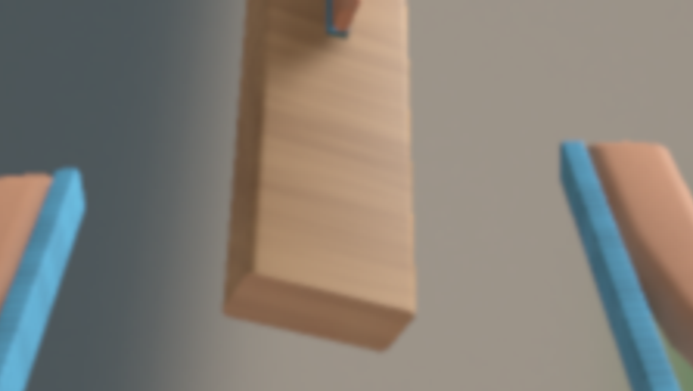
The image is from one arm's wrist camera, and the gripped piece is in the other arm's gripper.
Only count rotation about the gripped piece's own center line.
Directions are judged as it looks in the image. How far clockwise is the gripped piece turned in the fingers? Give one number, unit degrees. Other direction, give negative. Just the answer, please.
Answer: 5
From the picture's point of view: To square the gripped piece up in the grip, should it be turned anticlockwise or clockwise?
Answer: anticlockwise
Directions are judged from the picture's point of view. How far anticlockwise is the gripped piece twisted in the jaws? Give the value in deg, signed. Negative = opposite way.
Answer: -5
